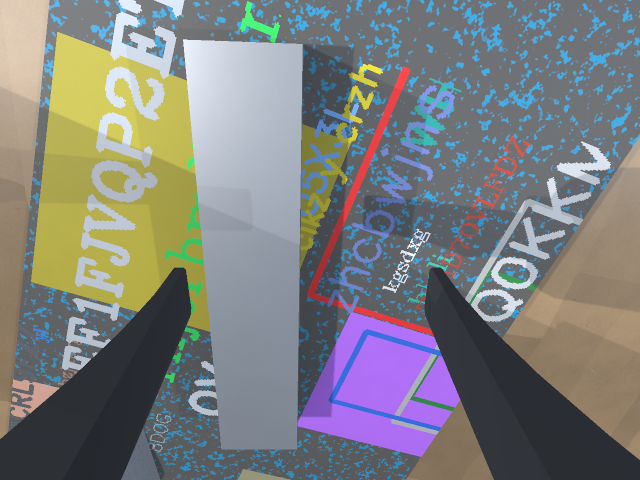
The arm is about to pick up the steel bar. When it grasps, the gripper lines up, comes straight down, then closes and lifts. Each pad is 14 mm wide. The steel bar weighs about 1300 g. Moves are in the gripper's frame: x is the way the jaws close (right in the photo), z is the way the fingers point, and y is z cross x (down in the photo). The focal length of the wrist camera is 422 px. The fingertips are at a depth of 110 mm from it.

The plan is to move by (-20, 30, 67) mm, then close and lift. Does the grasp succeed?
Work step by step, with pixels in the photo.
Open fingertips: (191, 267) and (334, 266)
Their height above the table: 9 mm
Way in: clear.
The fingers overlap it by 16 mm from their tips.
Width at the pads: 37 mm
Once gripped, the pads press on it head-on.
Weight: about 1300 g
Center of mass: (256, 276), 3 mm horizontally from the middle of where it's gripped
The pads can hold that.
Answer: Yes.

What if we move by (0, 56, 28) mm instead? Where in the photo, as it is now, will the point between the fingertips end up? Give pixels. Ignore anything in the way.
(308, 376)

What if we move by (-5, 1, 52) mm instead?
(294, 216)

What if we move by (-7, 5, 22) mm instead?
(287, 266)
